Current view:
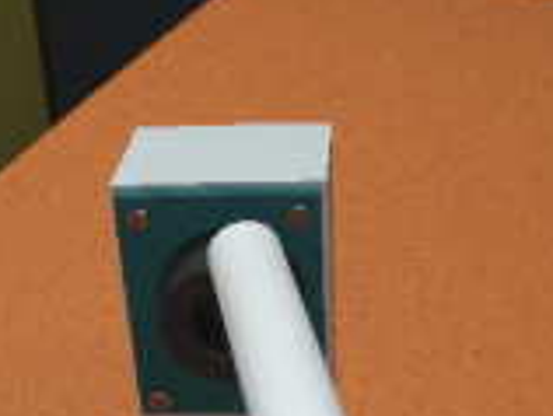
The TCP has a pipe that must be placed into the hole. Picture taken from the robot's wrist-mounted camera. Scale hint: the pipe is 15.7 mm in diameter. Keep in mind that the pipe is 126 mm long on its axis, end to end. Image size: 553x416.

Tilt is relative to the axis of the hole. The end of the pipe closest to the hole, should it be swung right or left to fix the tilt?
It should be swung right.

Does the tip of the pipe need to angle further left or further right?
Further right

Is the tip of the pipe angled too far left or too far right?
Too far left

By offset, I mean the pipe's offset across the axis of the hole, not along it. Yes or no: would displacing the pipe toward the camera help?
No

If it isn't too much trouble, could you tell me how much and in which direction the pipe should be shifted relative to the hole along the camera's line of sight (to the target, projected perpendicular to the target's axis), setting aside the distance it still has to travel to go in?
25 mm away from the camera

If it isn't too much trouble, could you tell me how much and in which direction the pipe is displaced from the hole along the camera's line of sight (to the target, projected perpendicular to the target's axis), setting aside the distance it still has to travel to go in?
25 mm toward the camera
